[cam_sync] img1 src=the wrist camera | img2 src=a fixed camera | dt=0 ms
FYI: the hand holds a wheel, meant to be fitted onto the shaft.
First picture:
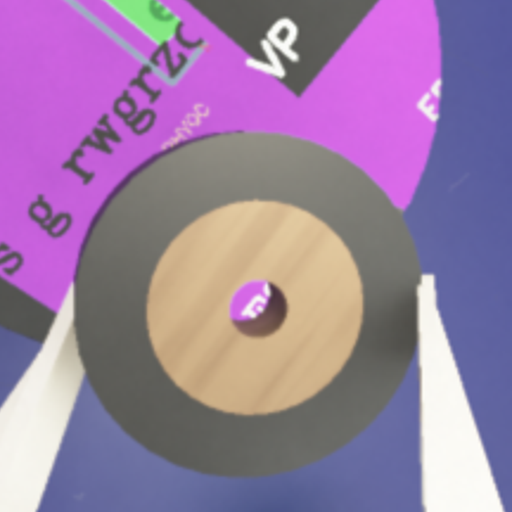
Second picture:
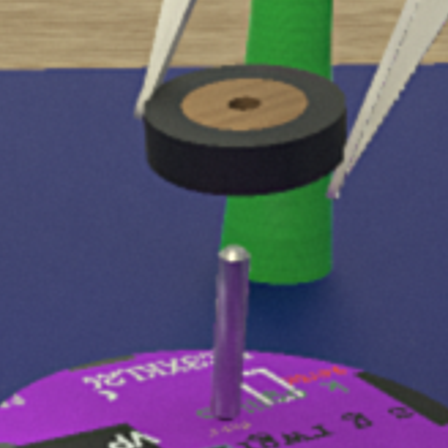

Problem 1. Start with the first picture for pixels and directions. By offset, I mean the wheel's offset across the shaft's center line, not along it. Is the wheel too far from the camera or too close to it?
Too far from the camera, by 9 mm.
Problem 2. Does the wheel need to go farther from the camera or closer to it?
Closer to the camera, by 9 mm.
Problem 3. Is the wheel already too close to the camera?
No
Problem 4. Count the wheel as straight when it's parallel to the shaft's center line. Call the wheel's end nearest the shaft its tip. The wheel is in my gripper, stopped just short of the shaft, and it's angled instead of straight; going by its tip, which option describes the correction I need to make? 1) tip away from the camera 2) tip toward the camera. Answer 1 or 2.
2
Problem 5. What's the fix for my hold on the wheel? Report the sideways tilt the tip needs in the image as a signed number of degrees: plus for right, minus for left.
6°
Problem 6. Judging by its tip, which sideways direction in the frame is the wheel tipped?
Left
